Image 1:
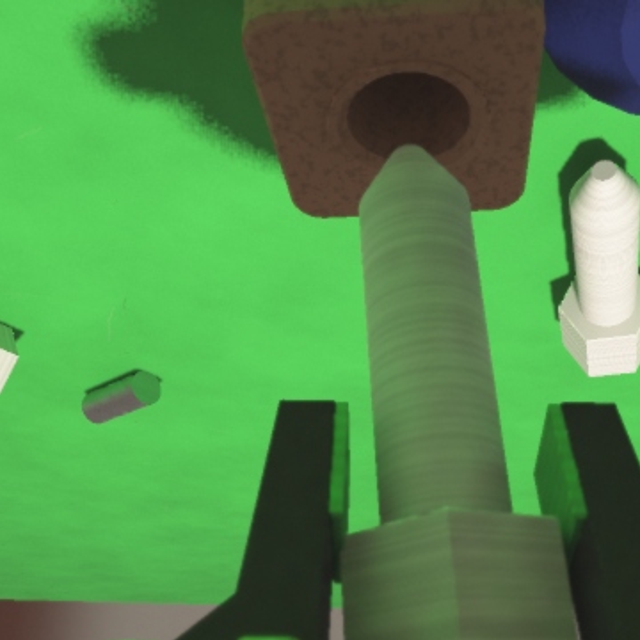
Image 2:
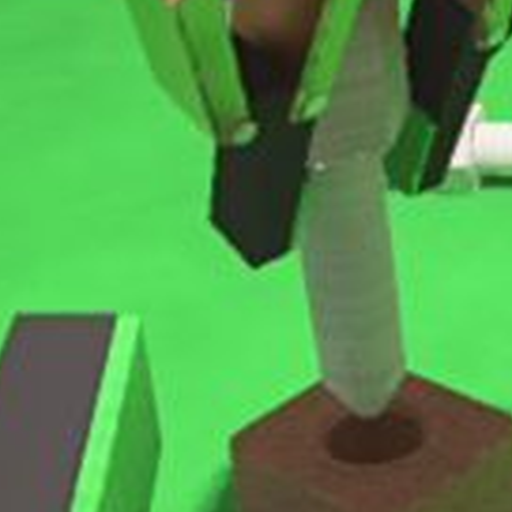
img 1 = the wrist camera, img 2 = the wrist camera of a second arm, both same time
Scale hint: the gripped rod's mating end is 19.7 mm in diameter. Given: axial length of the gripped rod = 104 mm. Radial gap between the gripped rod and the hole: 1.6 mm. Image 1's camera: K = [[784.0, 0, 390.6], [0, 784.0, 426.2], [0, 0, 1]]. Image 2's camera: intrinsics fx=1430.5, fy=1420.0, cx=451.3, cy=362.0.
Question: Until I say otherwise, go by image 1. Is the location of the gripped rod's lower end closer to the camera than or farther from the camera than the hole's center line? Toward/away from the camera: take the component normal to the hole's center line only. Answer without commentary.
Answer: farther
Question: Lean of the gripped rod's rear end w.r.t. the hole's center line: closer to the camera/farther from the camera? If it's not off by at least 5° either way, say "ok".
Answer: ok
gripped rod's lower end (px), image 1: [408, 157]
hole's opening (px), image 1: [408, 127]
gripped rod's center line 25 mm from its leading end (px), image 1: [420, 270]
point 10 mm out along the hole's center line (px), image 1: [409, 171]
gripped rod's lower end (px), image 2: [369, 407]
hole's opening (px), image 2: [374, 431]
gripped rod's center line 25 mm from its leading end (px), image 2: [356, 320]
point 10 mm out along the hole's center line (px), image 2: [369, 395]
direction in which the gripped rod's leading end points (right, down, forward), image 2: [0.08, 0.79, 0.61]
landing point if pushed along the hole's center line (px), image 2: [371, 429]
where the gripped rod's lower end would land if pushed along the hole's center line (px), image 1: [408, 130]
